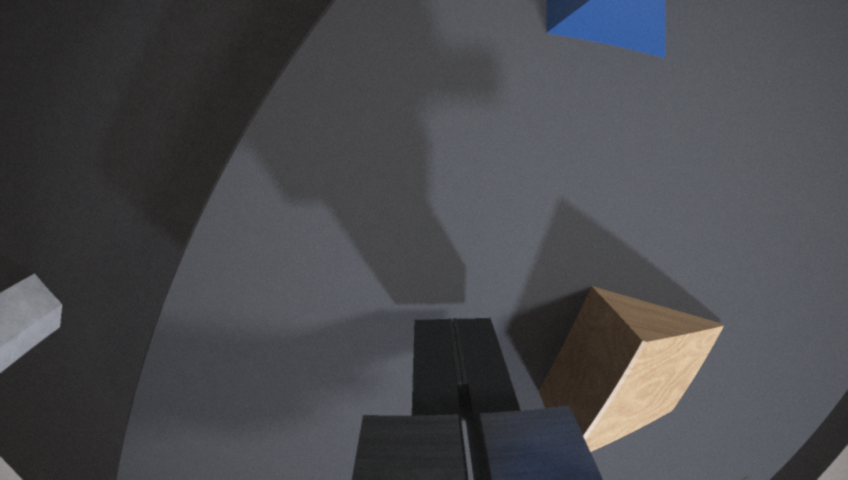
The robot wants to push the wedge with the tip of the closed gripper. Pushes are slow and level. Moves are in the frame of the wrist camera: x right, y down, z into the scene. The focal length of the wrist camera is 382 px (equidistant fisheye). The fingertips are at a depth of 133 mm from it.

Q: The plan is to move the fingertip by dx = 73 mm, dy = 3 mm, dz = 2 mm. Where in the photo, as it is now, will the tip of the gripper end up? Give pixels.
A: [631, 333]

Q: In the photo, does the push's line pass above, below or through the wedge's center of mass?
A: Above it

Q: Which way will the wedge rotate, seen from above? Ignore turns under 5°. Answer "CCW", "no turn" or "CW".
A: CW
